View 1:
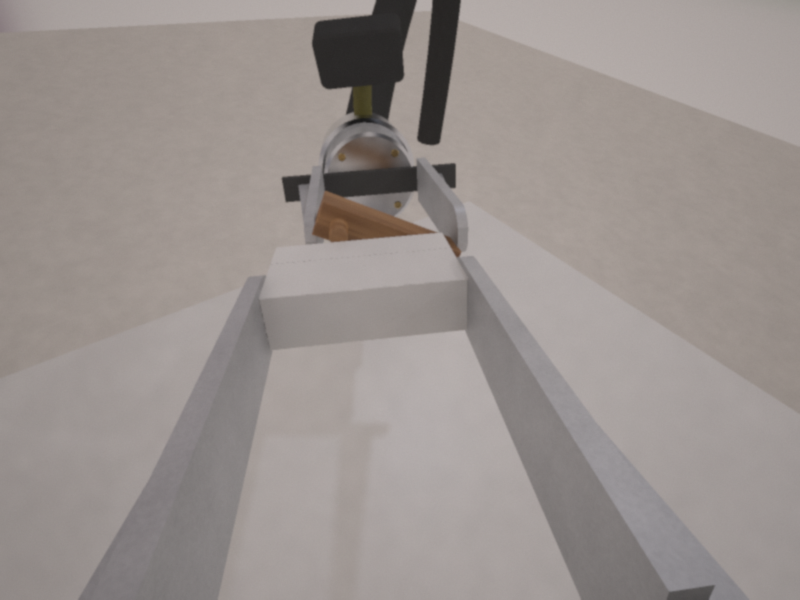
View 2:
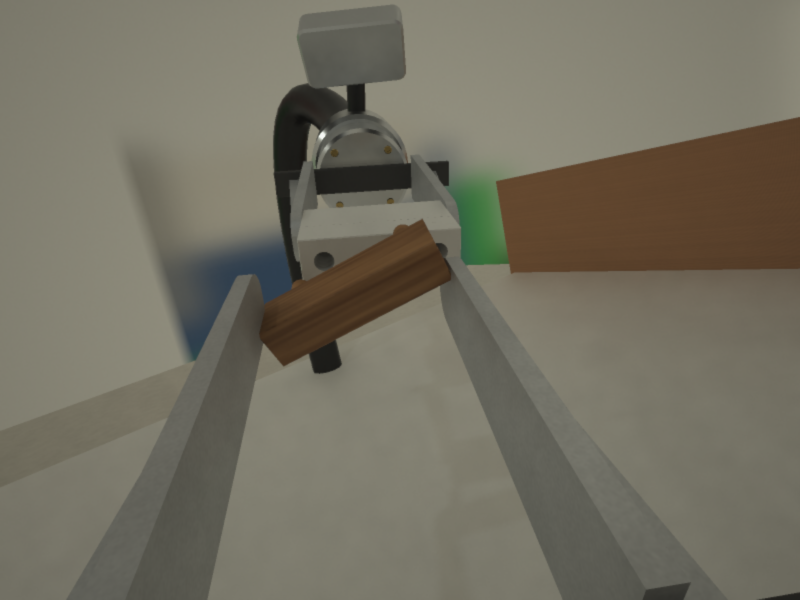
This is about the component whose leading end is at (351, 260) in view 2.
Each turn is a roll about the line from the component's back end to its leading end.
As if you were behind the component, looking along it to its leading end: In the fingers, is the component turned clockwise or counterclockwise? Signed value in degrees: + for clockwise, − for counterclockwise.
-25

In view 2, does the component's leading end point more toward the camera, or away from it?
Away

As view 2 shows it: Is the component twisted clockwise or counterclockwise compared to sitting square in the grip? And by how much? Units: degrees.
25° counterclockwise
